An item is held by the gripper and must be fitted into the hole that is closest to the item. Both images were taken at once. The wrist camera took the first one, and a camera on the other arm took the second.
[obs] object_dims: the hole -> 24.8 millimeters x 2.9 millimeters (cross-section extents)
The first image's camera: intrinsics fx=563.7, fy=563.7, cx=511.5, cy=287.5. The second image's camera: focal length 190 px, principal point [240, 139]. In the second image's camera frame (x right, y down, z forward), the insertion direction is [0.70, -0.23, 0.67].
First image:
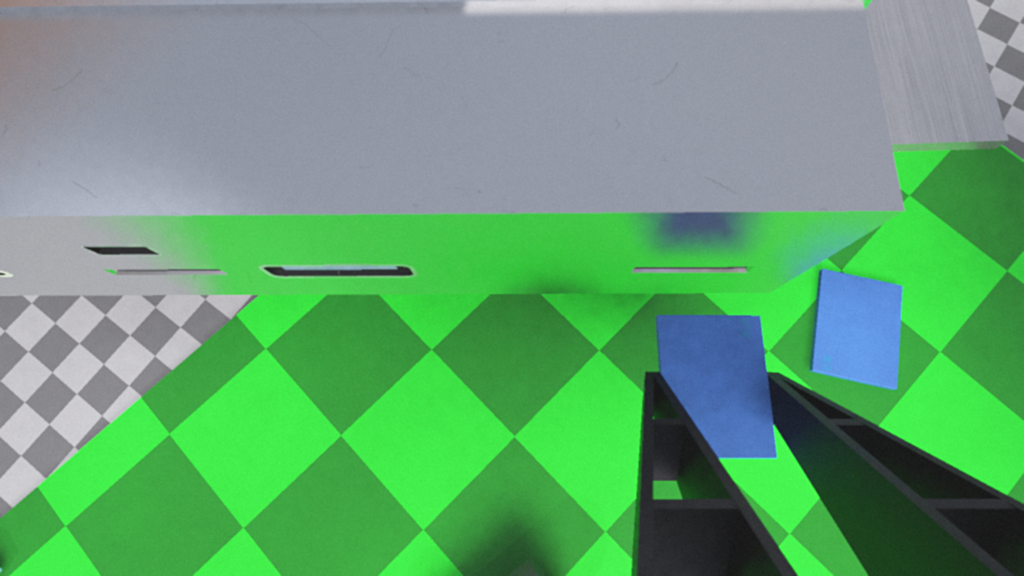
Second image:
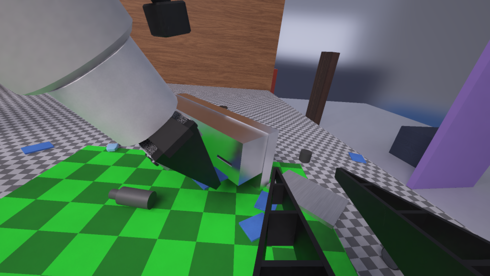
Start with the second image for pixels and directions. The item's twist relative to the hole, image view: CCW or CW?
CW

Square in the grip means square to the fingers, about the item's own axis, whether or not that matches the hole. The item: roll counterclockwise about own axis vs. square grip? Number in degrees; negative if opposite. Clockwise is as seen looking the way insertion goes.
0

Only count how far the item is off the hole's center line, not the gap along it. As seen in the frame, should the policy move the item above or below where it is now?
Above
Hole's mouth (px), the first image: [691, 269]
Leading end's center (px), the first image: [707, 315]
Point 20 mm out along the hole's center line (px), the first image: [699, 359]
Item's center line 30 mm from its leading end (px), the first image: [719, 448]
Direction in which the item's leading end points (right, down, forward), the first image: [0.00, -0.96, 0.27]
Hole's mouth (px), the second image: [224, 160]
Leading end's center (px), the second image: [221, 172]
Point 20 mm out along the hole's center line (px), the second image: [210, 166]
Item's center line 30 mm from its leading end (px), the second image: [198, 182]
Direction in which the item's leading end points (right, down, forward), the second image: [0.70, -0.23, 0.67]
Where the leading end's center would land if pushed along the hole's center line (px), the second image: [226, 169]
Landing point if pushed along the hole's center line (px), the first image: [704, 281]

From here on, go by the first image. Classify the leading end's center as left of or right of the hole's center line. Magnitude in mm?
Right, 2 mm

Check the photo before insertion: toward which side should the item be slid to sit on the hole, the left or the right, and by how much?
The left, 2 mm
